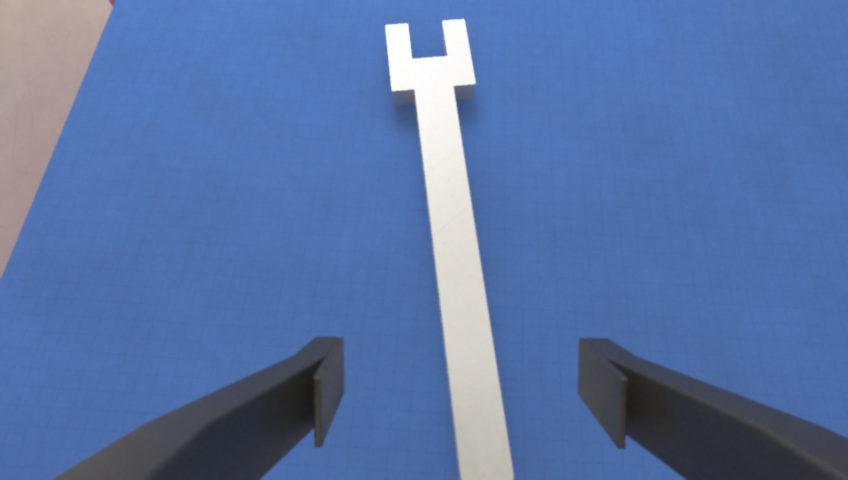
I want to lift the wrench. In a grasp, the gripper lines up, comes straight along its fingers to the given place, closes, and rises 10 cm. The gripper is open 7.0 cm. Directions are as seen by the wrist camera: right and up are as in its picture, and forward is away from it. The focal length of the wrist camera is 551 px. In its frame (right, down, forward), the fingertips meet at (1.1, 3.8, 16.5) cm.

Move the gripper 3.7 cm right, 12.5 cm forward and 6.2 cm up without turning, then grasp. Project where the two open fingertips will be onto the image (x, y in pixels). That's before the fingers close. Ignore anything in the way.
(448, 192) and (581, 193)

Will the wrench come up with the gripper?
No

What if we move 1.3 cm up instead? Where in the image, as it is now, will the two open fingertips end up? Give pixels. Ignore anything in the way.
(344, 320) and (577, 321)

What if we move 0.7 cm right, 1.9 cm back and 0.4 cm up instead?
(360, 365) and (623, 366)
